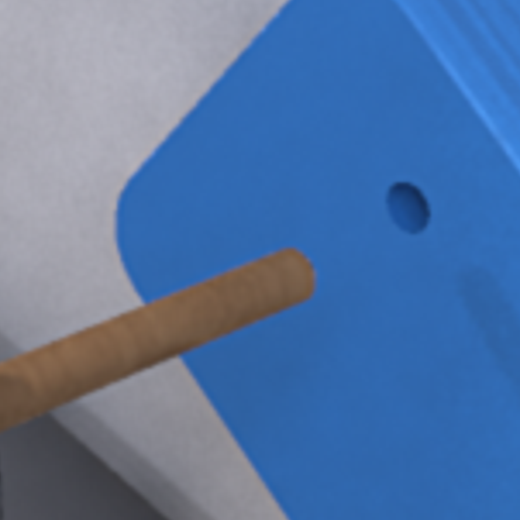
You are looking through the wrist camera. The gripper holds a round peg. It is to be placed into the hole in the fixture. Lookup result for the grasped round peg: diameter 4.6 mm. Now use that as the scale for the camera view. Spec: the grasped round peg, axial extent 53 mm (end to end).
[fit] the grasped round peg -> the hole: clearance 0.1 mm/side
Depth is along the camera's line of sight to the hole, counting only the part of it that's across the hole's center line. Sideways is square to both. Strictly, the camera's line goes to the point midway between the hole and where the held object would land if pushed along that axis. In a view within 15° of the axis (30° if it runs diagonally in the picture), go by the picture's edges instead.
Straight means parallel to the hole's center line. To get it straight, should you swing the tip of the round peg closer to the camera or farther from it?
farther

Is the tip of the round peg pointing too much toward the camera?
Yes

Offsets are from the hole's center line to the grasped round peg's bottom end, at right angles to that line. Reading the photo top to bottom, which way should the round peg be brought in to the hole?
Toward the top

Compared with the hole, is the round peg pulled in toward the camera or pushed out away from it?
Pulled in

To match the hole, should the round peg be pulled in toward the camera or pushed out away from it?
Pushed out

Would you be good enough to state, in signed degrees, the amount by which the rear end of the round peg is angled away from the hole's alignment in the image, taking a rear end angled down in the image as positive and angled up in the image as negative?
-4°
